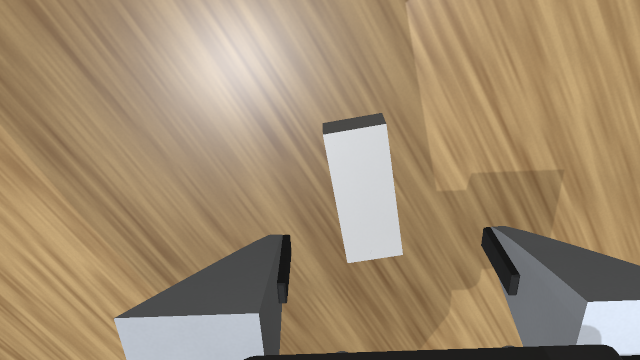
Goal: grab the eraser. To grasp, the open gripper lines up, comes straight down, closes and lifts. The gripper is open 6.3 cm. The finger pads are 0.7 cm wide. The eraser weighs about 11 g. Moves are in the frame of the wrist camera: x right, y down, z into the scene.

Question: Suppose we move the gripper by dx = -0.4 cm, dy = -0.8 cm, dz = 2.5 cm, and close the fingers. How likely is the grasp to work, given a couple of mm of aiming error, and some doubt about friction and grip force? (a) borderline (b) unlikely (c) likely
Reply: c

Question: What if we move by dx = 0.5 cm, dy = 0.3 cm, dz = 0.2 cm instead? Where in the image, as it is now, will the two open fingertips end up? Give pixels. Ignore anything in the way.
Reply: (305, 250) and (493, 243)

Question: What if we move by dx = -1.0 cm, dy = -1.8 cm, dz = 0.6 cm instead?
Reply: (264, 188) and (447, 180)

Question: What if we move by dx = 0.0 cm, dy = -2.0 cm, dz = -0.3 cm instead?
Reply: (290, 182) and (485, 175)

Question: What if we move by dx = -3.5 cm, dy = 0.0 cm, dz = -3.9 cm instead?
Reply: (138, 264) and (393, 255)
